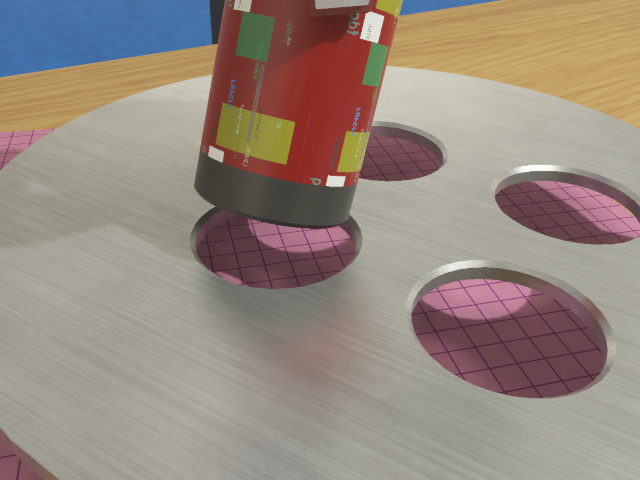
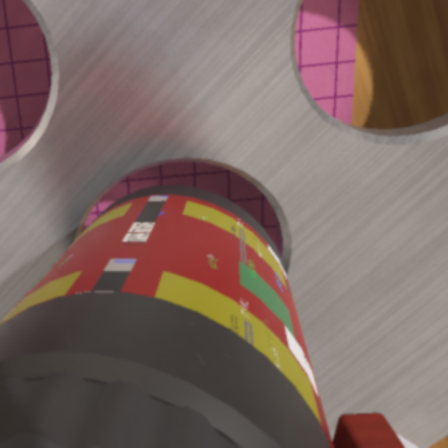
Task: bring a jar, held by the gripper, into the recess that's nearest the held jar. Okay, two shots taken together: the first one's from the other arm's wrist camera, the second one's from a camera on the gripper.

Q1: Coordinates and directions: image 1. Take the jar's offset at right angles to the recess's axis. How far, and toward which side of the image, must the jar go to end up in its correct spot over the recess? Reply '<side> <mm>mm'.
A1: right 1.9mm

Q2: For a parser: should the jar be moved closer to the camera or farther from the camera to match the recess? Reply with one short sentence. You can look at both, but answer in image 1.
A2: It should be moved closer to the camera.

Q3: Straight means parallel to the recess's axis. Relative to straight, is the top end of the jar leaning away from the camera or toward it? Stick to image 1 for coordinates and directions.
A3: It leans 17.0 degrees away from the camera.

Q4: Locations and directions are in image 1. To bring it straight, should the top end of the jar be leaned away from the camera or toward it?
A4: Lean it 17.0 degrees toward the camera.

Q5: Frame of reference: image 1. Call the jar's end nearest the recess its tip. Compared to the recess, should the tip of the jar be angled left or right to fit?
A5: Right.

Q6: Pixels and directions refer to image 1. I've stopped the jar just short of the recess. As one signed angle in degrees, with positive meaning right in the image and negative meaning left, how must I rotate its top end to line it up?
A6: -12.3°

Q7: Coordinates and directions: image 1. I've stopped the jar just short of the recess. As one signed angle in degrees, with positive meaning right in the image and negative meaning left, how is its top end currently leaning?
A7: 12.3°
